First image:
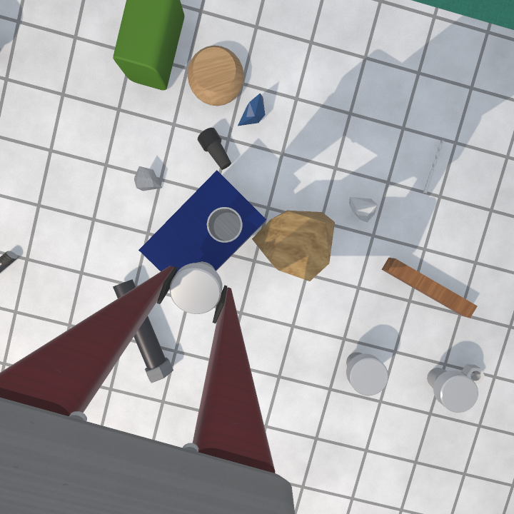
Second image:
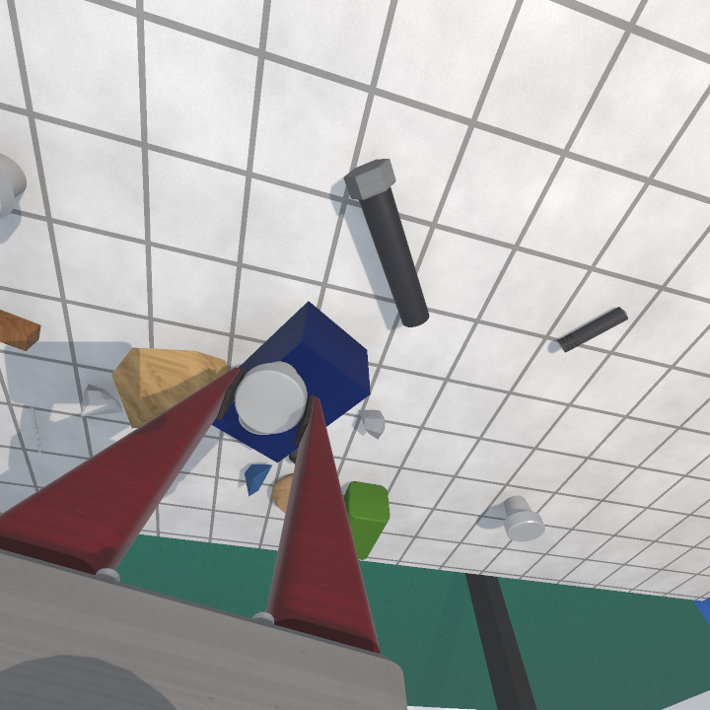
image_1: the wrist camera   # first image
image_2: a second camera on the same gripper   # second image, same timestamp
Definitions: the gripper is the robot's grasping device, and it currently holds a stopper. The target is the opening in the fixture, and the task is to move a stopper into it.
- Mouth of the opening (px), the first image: (224, 224)
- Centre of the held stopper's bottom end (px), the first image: (202, 274)
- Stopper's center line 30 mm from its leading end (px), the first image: (195, 290)
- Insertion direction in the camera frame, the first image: [-0.02, -0.06, 1.00]
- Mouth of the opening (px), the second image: (261, 419)
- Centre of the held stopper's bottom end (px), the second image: (280, 378)
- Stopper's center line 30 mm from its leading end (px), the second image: (270, 401)
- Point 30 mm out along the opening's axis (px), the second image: (252, 456)
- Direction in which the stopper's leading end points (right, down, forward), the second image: [-0.02, -0.33, 0.94]
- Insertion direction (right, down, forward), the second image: [-0.02, -0.58, 0.81]
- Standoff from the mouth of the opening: 6.4 mm
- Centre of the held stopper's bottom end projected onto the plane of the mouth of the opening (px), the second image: (281, 371)
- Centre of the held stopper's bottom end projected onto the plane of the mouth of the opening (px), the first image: (204, 273)
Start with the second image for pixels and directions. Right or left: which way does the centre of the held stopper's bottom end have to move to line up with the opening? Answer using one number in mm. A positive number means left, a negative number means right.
5.6
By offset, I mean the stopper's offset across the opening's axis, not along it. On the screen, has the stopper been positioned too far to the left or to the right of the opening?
It has been positioned too far to the right.
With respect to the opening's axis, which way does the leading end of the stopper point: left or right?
Right
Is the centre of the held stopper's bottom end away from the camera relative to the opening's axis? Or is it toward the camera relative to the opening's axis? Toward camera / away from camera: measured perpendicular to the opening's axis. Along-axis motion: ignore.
Toward
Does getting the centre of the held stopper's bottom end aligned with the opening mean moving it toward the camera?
No
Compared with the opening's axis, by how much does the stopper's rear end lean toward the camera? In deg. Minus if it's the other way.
16
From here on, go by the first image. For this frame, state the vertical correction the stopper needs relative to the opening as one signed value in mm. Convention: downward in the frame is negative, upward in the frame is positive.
+39.9 mm
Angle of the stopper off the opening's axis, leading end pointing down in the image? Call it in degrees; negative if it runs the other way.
-16
